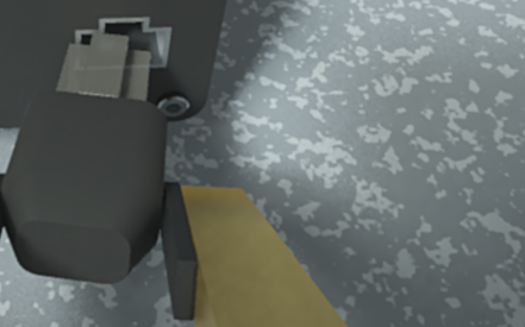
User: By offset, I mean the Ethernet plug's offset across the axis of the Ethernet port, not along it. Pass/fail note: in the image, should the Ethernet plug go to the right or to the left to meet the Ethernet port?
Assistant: To the right
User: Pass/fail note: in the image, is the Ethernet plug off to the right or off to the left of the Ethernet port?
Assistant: Off to the left
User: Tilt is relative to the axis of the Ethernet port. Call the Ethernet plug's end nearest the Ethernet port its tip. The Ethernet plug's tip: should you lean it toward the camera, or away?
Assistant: toward
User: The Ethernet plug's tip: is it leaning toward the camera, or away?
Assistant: away
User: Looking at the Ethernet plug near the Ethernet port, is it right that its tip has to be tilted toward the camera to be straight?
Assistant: Yes
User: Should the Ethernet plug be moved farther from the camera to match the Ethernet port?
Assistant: No
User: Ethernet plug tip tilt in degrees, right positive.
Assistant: 9.6
